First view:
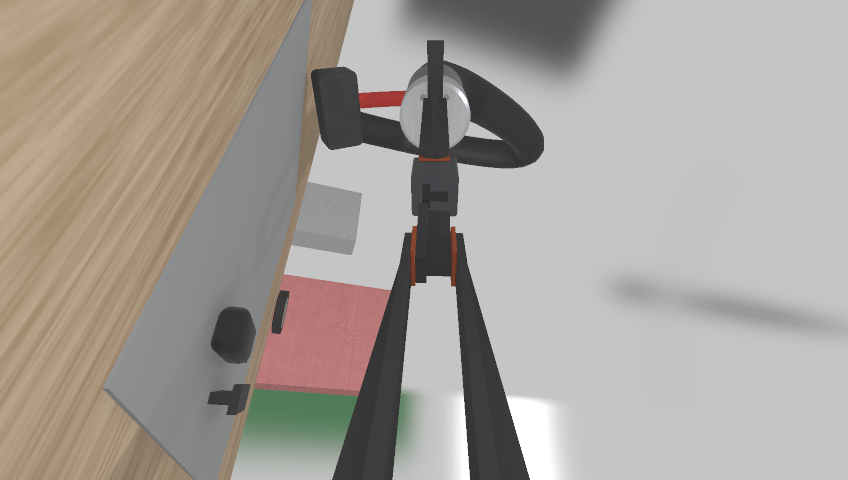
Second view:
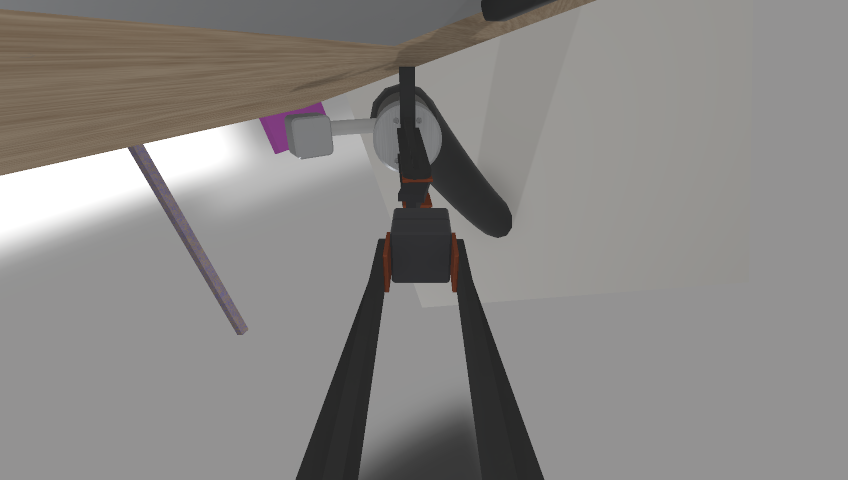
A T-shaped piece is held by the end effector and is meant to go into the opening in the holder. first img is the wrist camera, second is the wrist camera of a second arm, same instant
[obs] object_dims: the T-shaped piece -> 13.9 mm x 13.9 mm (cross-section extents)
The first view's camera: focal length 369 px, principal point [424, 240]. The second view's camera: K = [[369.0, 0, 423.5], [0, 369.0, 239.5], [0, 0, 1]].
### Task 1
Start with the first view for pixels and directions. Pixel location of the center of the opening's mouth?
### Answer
[434, 196]
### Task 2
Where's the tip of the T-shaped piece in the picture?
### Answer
[434, 215]
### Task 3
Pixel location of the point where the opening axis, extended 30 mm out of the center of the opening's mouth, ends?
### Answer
[434, 227]
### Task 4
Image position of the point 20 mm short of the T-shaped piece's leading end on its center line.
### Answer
[433, 245]
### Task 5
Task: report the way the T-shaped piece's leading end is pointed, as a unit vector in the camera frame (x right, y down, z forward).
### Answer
[0.03, -0.68, 0.74]
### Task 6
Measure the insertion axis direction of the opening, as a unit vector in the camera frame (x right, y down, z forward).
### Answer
[0.03, -0.57, 0.82]
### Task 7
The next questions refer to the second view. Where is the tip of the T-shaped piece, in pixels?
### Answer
[411, 206]
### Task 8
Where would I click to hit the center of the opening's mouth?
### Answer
[421, 231]
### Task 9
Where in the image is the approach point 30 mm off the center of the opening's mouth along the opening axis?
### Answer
[421, 205]
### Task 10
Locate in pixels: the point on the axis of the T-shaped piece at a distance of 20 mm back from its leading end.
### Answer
[416, 192]
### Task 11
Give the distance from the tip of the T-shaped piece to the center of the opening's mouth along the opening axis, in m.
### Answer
0.0280 m
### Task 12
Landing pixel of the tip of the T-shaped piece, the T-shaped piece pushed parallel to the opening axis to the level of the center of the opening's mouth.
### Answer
[409, 231]
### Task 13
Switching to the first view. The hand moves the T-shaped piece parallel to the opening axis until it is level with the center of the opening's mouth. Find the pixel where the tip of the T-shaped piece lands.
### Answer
[434, 187]
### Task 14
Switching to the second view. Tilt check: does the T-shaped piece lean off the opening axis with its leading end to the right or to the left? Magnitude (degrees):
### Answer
Left, 8°
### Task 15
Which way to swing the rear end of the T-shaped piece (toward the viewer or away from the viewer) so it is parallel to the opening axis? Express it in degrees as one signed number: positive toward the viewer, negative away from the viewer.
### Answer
0
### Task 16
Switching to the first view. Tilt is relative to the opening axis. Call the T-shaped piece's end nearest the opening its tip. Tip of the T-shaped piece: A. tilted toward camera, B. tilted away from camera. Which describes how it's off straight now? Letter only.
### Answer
A
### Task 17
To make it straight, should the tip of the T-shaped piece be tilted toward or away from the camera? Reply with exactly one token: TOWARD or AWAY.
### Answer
AWAY
